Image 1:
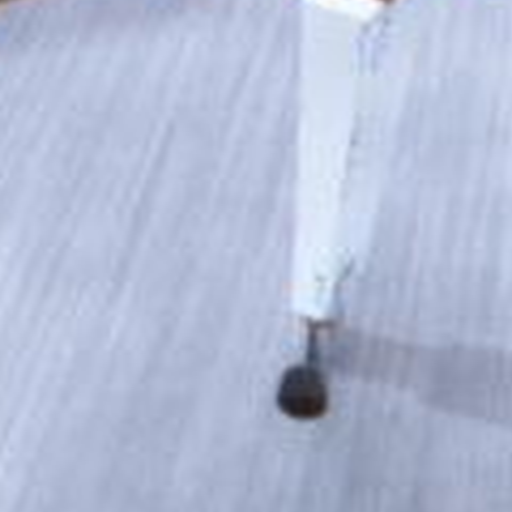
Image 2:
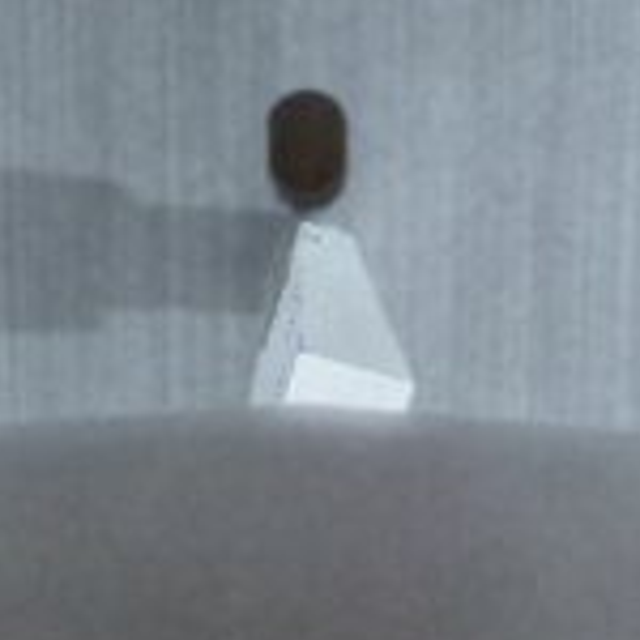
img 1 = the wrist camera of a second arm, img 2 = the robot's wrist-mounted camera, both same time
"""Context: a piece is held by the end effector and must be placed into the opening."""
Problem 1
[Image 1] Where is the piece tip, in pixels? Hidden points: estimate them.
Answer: (318, 342)

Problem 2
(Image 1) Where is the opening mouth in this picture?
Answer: (304, 391)

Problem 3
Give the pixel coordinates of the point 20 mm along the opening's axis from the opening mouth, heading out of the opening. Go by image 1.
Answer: (332, 222)

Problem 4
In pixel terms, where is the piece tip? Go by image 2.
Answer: (303, 265)

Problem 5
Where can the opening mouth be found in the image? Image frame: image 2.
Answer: (306, 151)

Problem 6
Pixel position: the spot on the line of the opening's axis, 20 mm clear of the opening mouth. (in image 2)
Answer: (306, 252)

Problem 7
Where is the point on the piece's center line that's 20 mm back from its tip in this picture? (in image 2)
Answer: (303, 378)

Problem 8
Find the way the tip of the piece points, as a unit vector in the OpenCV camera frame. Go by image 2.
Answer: [0.07, -0.28, 0.96]

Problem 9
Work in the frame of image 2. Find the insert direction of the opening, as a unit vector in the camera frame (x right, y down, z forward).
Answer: [0.07, -0.28, 0.96]

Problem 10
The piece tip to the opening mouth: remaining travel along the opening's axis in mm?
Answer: 0.2 mm

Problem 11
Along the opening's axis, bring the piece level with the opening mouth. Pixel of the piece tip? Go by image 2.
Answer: (303, 264)

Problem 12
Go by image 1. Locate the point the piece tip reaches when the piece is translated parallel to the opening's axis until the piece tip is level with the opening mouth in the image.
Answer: (317, 343)

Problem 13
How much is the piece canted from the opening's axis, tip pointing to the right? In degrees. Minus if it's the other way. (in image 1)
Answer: 0

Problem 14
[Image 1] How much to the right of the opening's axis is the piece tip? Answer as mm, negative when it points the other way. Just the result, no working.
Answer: 0.5

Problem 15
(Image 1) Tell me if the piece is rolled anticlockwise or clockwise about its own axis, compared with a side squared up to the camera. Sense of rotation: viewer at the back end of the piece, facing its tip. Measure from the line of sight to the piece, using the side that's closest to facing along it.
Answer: Clockwise

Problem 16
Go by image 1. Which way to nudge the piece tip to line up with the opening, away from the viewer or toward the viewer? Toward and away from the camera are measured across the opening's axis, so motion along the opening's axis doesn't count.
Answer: Toward

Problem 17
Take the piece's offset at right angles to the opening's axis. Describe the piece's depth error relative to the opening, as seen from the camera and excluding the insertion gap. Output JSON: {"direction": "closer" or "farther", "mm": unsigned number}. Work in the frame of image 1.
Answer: {"direction": "farther", "mm": 7.0}

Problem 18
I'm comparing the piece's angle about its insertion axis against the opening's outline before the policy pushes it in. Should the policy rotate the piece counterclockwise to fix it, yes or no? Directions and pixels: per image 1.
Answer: Yes.

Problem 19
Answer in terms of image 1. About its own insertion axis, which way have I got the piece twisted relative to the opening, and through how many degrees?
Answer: Clockwise, through 16 degrees.
